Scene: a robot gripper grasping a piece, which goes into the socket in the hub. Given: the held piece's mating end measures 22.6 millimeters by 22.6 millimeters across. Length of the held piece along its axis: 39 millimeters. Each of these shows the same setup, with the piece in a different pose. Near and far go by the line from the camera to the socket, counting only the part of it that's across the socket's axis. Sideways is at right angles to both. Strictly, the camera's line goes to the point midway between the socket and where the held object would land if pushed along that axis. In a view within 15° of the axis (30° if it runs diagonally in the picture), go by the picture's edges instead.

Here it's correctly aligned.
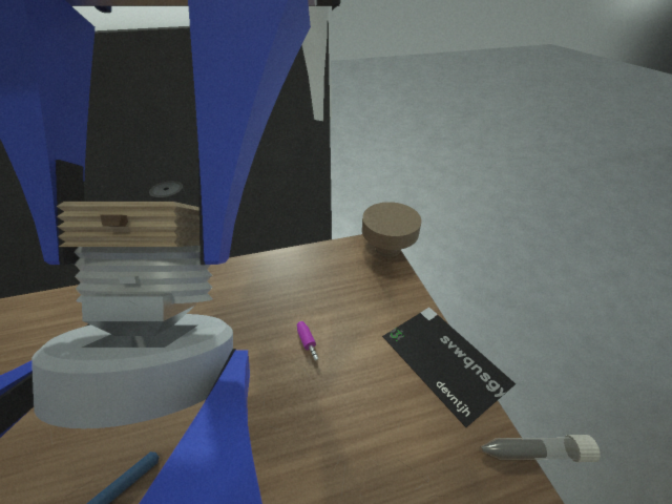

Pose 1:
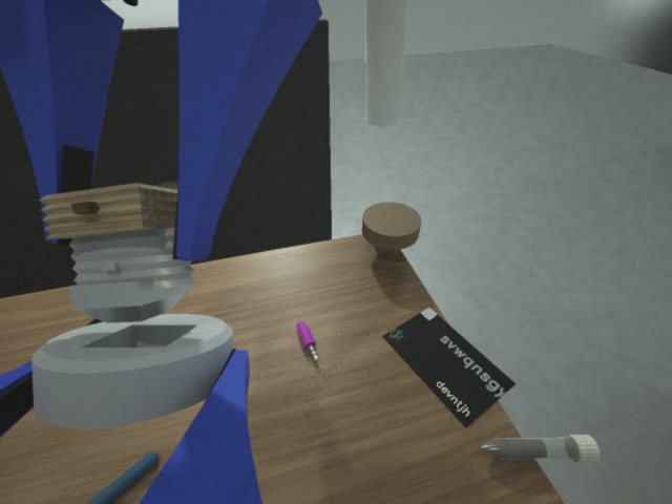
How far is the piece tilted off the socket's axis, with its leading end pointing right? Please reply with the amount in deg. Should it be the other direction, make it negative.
5
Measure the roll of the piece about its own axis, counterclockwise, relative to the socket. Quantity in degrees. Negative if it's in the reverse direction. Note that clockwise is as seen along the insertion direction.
-11
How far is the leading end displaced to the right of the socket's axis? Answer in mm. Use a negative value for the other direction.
-1.9
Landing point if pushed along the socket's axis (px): [139, 334]
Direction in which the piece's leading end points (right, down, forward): [0.09, 0.99, 0.06]

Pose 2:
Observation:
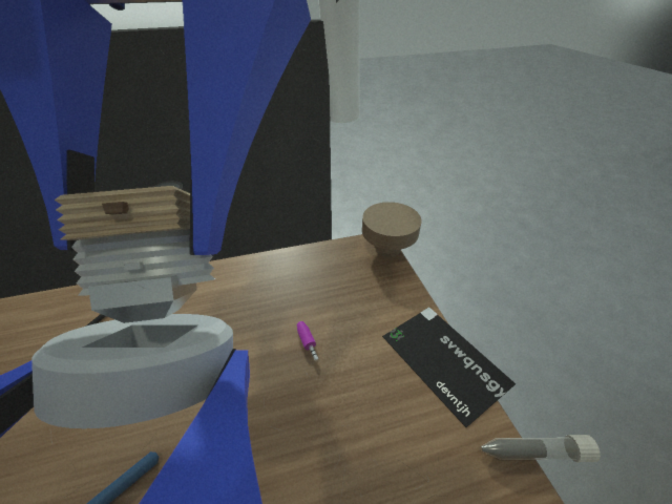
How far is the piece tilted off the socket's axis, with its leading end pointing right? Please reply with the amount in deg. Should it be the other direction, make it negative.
5
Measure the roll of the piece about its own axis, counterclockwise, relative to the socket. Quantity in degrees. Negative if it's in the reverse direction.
6
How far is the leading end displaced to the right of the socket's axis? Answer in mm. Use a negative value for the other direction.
1.9
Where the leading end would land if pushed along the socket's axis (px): [153, 332]
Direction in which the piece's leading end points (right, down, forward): [0.10, 0.99, 0.04]

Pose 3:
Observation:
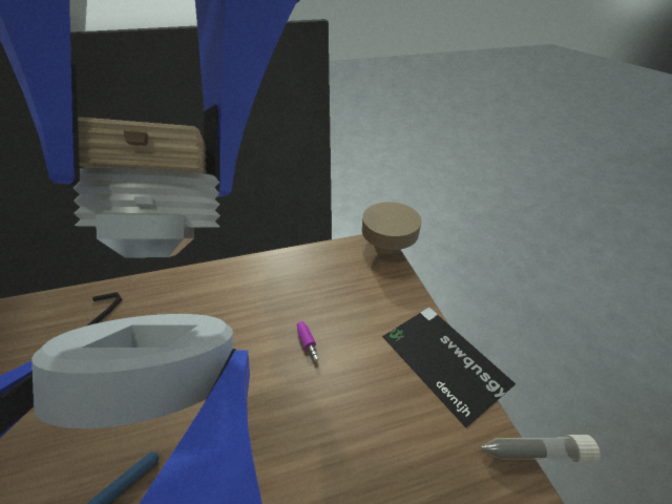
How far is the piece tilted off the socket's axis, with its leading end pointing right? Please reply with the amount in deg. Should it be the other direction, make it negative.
0
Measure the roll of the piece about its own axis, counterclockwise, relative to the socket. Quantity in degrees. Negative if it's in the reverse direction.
15
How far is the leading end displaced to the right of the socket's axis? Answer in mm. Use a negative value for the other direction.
2.3
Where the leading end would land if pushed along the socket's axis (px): [154, 331]
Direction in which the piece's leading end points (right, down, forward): [0.00, 1.00, 0.05]

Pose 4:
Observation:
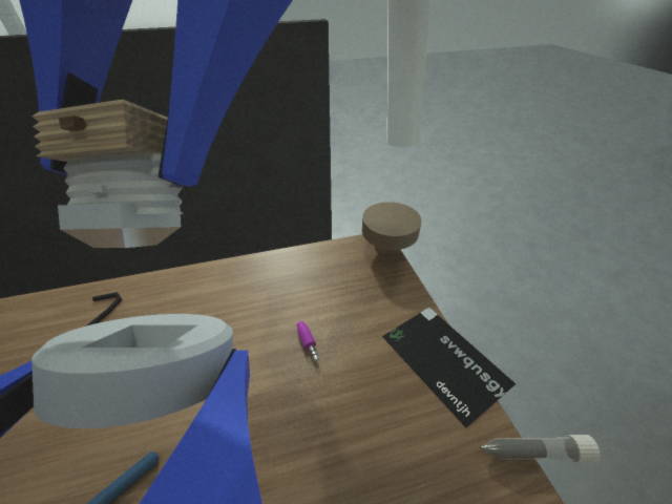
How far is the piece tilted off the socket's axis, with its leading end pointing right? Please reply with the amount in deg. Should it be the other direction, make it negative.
2
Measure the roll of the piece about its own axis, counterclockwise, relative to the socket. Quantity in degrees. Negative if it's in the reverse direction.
-16
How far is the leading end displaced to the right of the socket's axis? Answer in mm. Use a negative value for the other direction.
-4.7
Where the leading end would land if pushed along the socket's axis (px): [129, 333]
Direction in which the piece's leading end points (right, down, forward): [0.02, 1.00, 0.09]

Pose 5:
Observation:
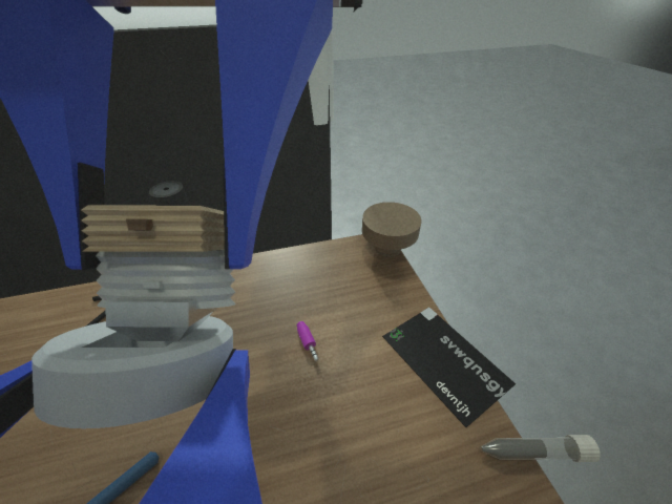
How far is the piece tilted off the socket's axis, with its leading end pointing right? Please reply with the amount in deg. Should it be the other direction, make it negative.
0
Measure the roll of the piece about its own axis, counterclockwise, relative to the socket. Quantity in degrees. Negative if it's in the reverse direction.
0
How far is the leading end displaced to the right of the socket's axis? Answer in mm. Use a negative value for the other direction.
6.0
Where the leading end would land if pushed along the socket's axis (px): [168, 336]
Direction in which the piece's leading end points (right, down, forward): [0.00, 1.00, 0.05]

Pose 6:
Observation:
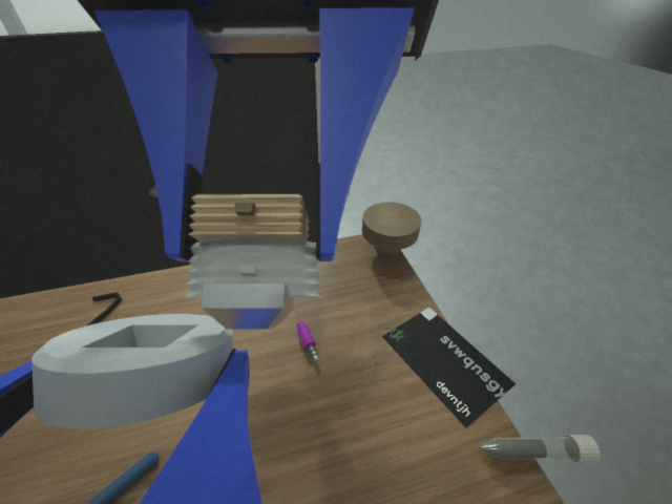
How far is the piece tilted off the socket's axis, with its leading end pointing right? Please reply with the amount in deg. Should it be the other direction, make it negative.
-5
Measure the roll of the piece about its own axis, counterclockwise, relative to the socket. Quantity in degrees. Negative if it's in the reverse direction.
0
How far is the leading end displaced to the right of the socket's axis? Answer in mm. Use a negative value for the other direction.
30.2
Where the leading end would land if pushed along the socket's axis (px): [251, 337]
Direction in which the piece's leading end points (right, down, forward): [0.00, 0.98, -0.20]

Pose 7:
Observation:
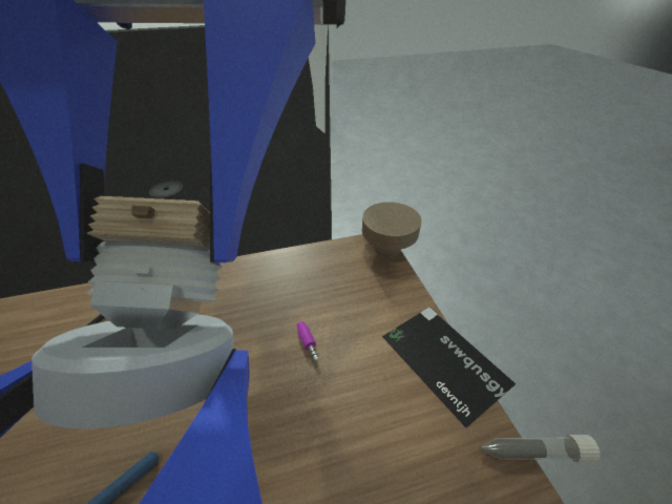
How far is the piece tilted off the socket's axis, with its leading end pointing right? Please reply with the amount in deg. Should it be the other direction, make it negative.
-10
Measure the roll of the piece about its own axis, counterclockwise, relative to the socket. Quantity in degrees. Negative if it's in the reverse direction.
0
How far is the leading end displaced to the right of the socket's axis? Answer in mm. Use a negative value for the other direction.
0.3
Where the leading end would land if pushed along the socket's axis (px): [147, 334]
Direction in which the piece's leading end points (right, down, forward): [-0.05, 0.97, -0.23]
